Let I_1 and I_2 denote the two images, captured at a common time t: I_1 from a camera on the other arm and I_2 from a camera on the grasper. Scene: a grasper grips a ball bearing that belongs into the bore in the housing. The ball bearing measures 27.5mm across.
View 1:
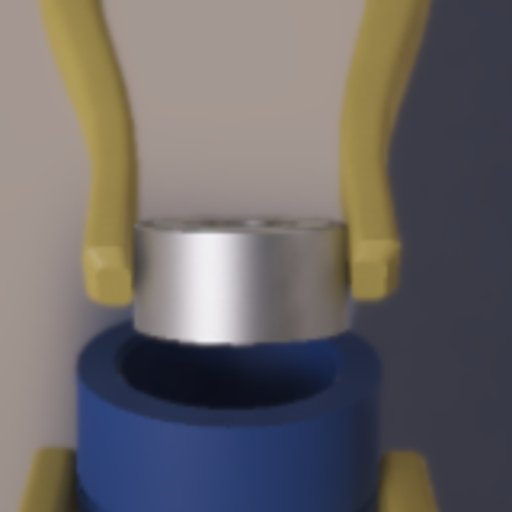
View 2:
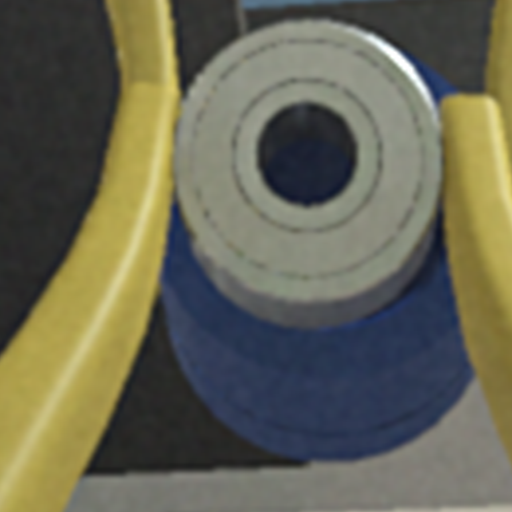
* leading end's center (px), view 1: (241,325)
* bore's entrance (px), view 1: (228,359)
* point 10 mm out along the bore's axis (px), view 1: (229,284)
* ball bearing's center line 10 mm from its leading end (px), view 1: (240,246)
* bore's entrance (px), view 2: (324,191)
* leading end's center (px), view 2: (309,188)
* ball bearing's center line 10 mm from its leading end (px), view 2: (307,161)
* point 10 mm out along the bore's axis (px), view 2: (323,145)
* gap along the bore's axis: 3.9 mm
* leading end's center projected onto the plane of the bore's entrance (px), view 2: (310,206)
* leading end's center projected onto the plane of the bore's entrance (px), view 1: (240,354)
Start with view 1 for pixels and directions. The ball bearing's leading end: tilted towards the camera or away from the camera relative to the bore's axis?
towards
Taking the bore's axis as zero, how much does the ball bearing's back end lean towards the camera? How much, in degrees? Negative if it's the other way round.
-12
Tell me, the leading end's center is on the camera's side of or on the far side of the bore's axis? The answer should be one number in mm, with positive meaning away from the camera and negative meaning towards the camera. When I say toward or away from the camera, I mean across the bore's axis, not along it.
1.7
